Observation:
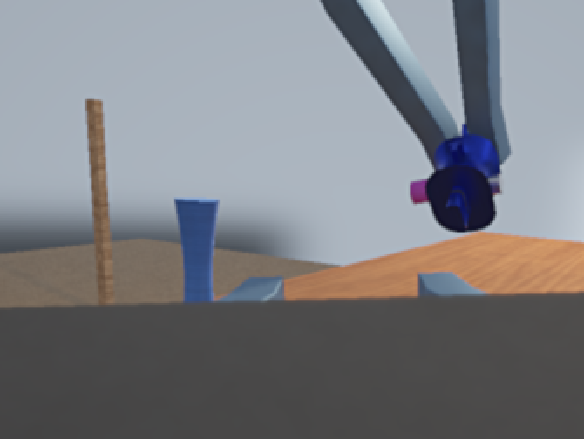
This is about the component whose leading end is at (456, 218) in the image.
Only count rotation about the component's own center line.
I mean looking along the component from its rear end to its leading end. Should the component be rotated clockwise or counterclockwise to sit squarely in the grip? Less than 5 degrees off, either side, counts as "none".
Clockwise
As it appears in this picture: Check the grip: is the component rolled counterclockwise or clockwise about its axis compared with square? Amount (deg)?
Clockwise, 11 degrees
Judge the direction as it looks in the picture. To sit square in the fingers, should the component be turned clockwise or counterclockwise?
Counterclockwise
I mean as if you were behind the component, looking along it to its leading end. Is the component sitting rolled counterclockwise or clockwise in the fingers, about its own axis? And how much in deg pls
Counterclockwise, 11 degrees
